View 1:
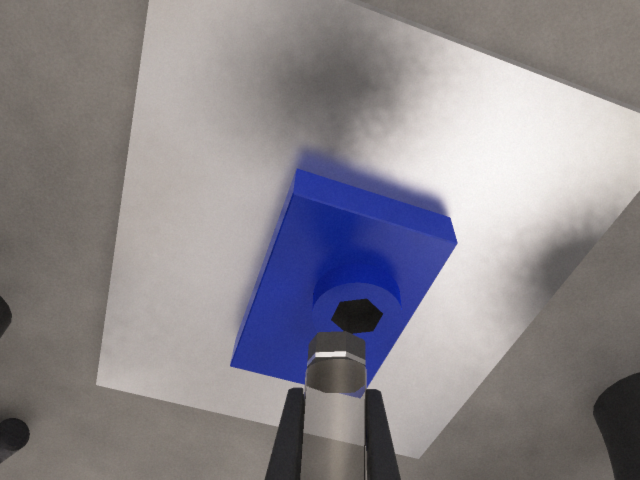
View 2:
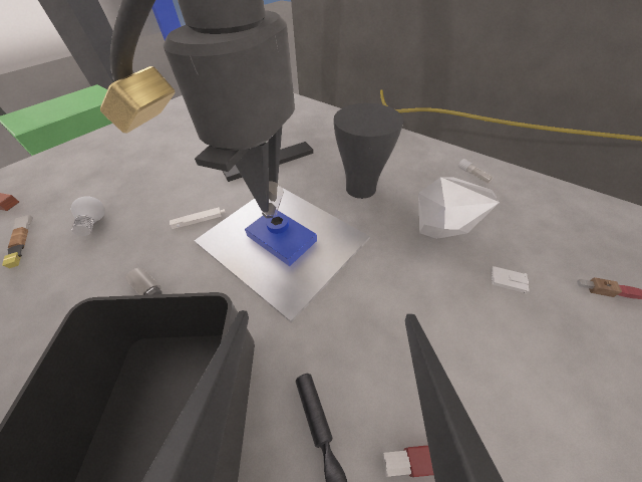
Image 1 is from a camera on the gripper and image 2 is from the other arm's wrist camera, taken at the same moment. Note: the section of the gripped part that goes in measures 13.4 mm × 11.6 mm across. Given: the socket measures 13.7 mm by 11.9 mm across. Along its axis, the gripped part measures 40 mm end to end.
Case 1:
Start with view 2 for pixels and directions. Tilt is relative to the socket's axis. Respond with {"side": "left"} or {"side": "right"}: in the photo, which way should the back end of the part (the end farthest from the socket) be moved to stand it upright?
{"side": "left"}
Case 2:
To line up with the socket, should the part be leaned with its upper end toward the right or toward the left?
Its upper end should be leaned toward the left.
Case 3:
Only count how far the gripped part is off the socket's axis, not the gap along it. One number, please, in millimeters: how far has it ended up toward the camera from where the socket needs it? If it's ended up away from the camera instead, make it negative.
+1.0 mm
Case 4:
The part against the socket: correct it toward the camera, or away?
away
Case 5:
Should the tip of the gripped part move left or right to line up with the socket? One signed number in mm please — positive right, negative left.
7.2
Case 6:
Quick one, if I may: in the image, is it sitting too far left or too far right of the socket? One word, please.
left
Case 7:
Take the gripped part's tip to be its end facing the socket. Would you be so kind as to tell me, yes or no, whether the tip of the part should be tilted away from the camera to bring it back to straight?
No
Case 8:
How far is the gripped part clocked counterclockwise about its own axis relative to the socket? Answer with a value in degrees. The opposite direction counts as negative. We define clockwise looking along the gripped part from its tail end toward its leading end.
1
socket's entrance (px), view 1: (356, 316)
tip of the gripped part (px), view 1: (336, 340)
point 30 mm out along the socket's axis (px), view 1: (359, 415)
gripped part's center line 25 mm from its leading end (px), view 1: (332, 454)
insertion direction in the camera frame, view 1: [0.03, -0.60, 0.80]
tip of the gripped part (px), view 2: (268, 213)
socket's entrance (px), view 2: (276, 220)
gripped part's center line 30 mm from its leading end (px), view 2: (273, 195)
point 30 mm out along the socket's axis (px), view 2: (272, 199)
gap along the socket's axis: 13.4 mm
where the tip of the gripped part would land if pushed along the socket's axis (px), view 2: (270, 222)
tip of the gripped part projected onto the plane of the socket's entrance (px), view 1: (337, 301)
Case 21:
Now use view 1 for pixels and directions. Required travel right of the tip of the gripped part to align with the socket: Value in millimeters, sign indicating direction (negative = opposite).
4.9
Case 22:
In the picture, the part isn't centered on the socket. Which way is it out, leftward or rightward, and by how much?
Leftward, 4.9 mm
